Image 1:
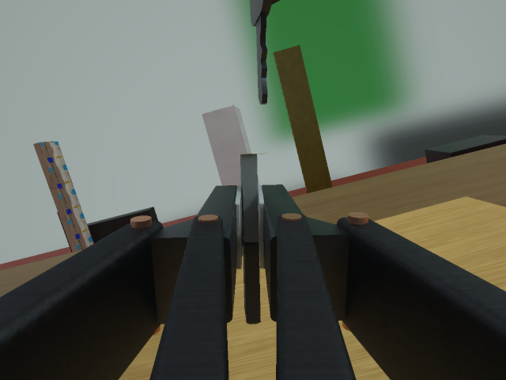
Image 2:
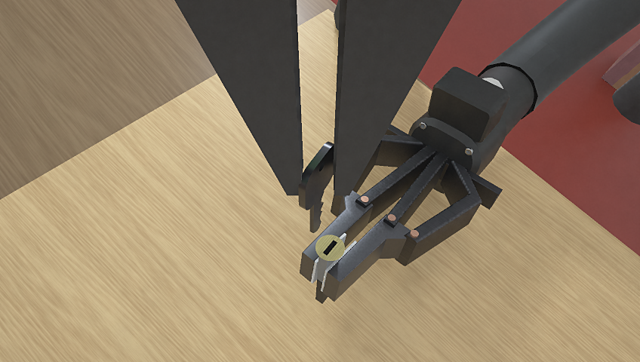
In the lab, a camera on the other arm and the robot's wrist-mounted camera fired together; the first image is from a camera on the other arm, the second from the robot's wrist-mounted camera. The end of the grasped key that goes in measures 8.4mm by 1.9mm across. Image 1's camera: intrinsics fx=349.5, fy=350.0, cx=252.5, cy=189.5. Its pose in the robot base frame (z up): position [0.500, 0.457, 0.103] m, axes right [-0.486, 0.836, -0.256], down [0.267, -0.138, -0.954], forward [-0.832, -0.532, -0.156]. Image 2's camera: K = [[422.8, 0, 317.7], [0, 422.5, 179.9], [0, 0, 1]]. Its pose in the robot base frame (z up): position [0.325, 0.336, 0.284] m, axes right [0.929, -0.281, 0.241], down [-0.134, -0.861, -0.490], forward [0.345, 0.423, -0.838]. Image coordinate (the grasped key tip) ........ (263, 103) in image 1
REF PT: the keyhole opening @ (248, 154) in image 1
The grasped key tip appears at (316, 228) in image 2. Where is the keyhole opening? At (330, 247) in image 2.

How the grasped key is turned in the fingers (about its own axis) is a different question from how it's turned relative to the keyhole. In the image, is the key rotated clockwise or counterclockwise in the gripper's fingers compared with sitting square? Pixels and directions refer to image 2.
clockwise

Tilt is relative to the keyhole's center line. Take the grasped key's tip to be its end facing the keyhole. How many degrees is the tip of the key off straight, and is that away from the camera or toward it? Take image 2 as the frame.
2°, away from the camera

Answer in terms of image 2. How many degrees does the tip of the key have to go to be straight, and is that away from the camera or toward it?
2°, toward the camera

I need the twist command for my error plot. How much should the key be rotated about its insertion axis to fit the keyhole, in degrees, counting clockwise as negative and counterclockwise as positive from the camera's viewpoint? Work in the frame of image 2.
-6°

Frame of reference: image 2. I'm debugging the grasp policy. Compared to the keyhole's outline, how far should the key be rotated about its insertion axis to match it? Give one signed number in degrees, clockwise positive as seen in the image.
6°

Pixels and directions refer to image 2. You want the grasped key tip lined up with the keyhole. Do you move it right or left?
right

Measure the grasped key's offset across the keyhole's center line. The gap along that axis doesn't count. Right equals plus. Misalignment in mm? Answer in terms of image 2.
-7 mm
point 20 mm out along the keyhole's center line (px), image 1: (246, 94)
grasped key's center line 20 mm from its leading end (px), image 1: (261, 45)
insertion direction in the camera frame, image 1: [0.02, 0.99, 0.11]
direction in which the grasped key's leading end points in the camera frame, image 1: [0.03, 1.00, 0.08]
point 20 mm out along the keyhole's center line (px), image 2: (332, 226)
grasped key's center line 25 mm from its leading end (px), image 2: (317, 198)
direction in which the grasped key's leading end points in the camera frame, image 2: [-0.02, 0.59, 0.81]
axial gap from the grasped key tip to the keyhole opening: 17 mm
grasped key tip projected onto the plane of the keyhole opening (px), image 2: (315, 246)
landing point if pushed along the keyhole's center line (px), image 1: (264, 153)
